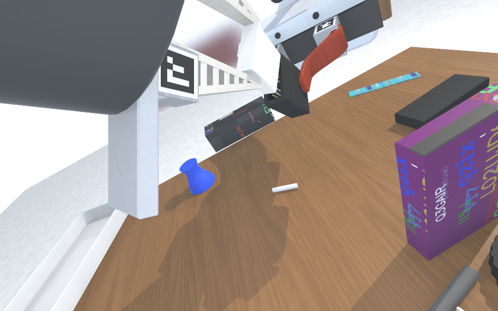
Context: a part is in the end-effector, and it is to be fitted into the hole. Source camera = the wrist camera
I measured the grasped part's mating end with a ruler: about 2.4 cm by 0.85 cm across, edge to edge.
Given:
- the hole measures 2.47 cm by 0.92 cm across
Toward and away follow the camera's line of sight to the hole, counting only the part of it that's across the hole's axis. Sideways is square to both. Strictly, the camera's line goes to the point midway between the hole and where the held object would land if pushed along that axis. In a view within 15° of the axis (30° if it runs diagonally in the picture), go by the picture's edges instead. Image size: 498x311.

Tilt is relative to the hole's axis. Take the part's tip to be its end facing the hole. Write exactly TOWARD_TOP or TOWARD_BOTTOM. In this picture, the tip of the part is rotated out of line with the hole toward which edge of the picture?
TOWARD_BOTTOM
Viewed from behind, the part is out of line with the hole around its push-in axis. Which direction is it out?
Clockwise
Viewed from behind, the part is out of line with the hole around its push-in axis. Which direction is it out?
Clockwise
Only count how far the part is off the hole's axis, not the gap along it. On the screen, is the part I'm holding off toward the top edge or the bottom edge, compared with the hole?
top
